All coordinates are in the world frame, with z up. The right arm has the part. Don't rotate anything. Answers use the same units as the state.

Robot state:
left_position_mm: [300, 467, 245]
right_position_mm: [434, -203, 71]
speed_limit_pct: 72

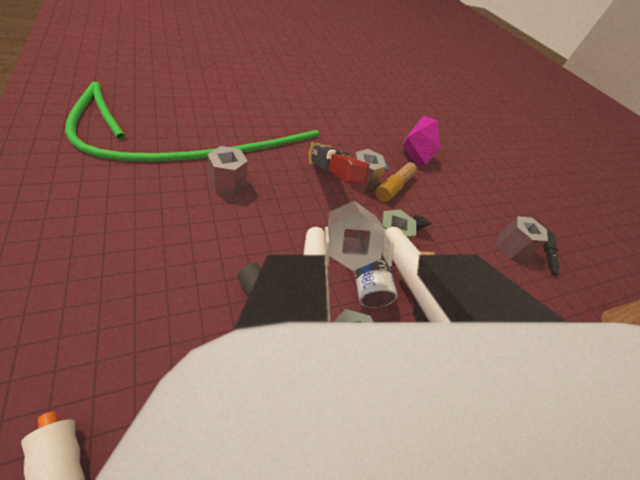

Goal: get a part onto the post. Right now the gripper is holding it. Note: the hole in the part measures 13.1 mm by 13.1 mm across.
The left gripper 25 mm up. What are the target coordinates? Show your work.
Now at [300, 467, 245]
Move by [0, 0, 25]
x: 300 + 0 = 300
y: 467 + 0 = 467
z: 245 + 25 = 270
So: [300, 467, 270]

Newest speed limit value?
72%
